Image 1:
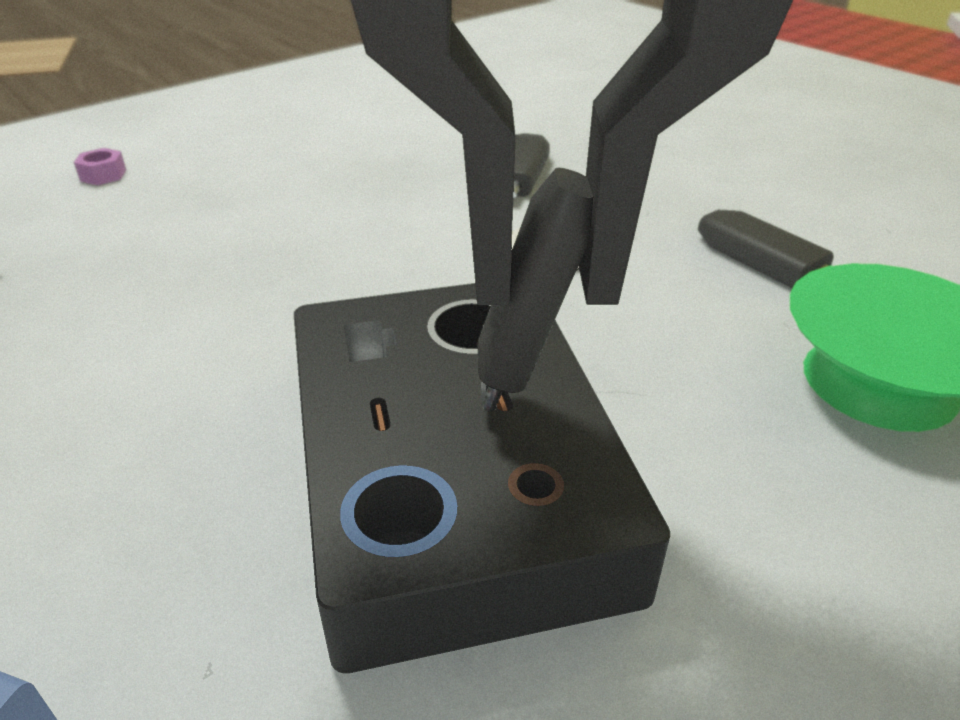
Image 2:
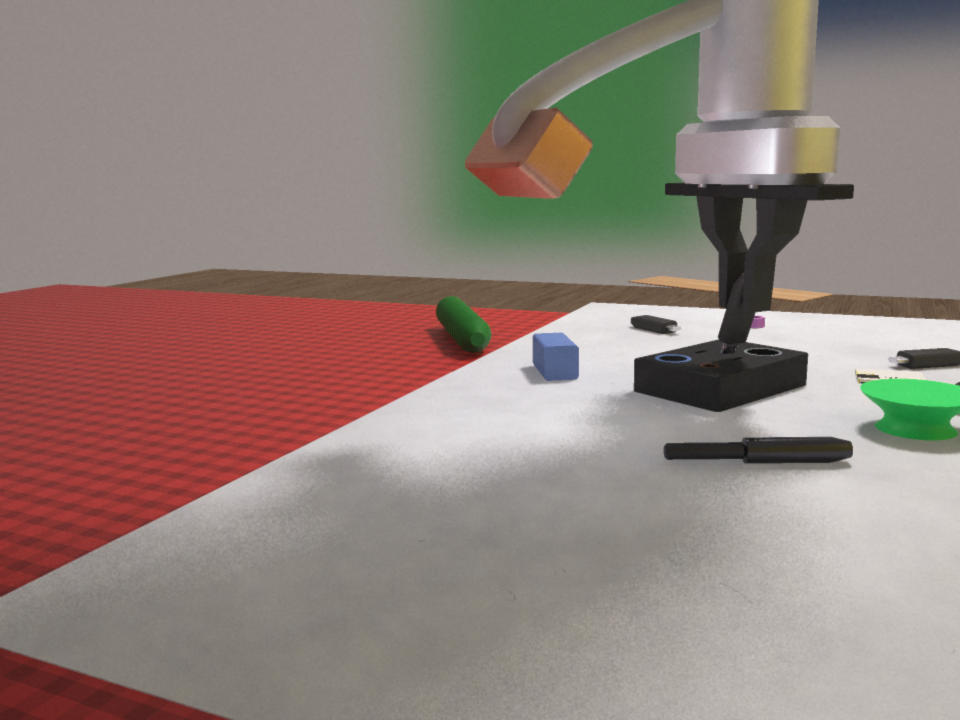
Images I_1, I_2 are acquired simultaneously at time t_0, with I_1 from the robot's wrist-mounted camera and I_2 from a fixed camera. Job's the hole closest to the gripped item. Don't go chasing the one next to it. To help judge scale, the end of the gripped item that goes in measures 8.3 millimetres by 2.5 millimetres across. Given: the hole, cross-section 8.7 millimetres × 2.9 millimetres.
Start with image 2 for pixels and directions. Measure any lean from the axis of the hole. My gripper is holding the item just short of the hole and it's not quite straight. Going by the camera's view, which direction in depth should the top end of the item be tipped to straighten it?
Away from the camera
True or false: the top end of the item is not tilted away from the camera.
True
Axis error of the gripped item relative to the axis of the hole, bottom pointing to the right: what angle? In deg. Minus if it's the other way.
-13.3
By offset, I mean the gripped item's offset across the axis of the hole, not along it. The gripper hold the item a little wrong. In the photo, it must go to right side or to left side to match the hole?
Right side
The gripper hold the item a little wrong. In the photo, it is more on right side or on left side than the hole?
Left side
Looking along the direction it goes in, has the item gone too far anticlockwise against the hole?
No
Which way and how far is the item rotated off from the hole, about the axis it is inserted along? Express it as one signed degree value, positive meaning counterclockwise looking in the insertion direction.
-13.2°
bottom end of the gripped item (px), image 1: x=487, y=397
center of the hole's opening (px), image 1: x=500, y=395
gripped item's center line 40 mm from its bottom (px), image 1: x=571, y=189
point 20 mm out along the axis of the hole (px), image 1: x=503, y=303
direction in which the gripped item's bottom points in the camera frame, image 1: [-0.29, 0.78, 0.55]
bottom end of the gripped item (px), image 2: x=727, y=352
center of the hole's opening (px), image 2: x=737, y=358
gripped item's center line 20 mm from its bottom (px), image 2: x=739, y=315
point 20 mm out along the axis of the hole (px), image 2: x=738, y=318
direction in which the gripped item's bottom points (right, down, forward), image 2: [-0.15, 0.88, 0.45]
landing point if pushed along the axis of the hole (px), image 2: x=727, y=358
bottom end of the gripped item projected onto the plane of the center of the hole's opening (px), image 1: x=487, y=409
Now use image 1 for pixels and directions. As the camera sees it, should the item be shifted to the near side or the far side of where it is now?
the far side
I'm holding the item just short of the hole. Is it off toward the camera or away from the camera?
It's off toward the camera.
